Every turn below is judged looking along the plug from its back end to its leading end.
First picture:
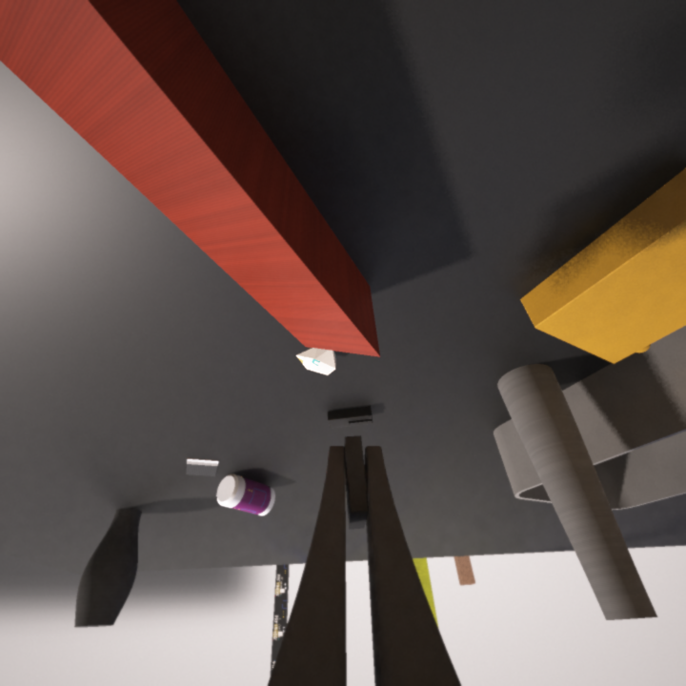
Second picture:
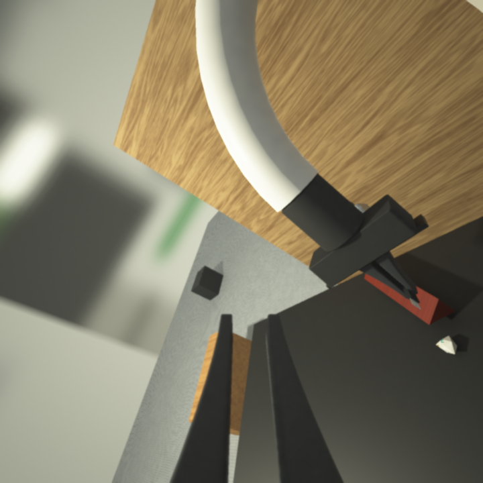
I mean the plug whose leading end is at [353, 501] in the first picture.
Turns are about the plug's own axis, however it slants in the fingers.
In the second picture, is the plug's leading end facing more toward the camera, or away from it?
Toward

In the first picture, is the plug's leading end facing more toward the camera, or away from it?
Away

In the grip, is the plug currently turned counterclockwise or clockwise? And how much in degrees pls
4 degrees counterclockwise

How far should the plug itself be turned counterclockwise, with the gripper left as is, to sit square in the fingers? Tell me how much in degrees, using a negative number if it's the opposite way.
-4
